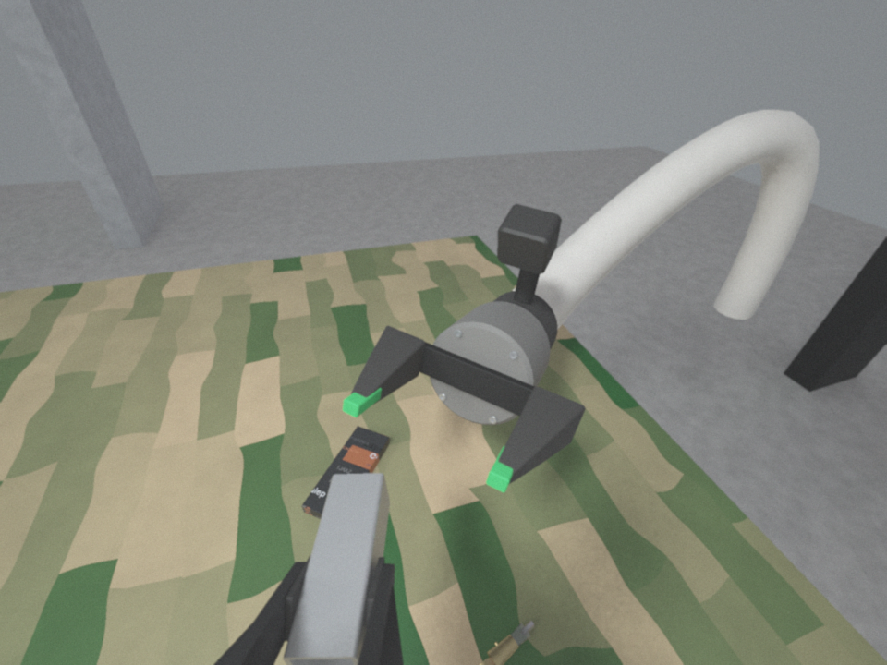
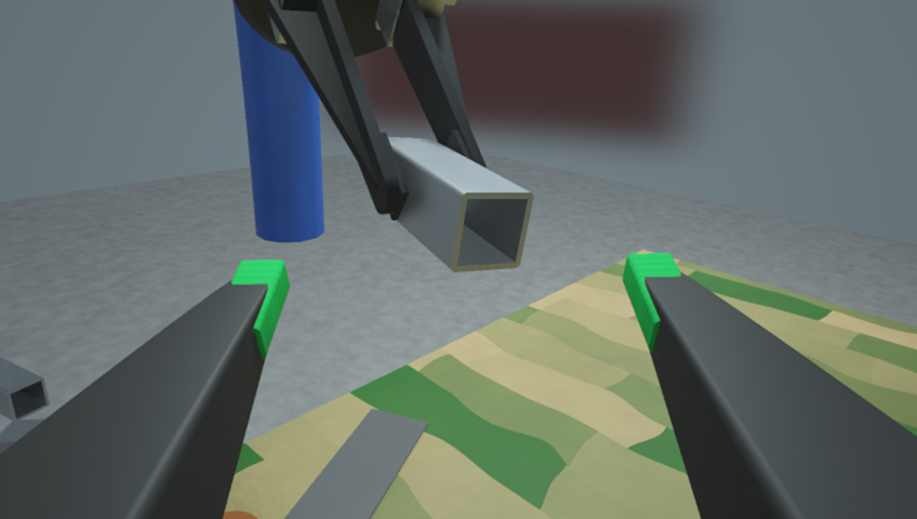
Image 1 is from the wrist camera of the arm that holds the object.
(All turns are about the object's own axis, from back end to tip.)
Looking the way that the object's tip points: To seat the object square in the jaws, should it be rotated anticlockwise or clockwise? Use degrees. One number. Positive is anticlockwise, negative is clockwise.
-5

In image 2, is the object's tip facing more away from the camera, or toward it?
Toward

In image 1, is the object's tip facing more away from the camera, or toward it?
Away
